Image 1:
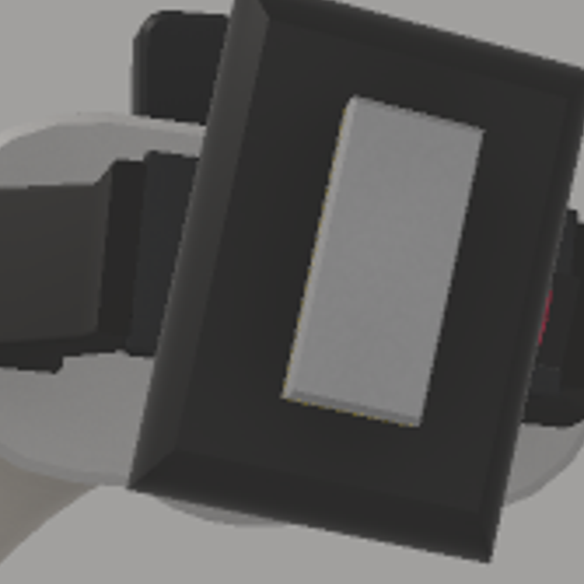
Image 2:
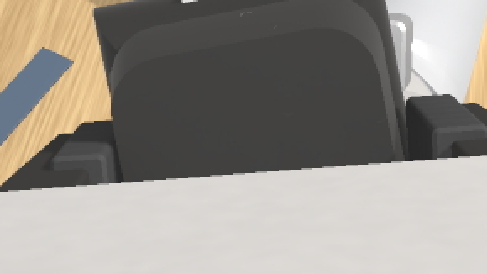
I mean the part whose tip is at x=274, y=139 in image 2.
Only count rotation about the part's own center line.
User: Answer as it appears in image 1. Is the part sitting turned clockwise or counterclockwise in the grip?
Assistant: Clockwise

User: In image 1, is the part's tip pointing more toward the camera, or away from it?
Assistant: Toward

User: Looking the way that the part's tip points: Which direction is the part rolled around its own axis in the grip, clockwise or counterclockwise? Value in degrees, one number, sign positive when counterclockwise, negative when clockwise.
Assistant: 6

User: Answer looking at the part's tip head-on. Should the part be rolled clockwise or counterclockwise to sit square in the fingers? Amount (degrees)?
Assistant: Counterclockwise, 6°
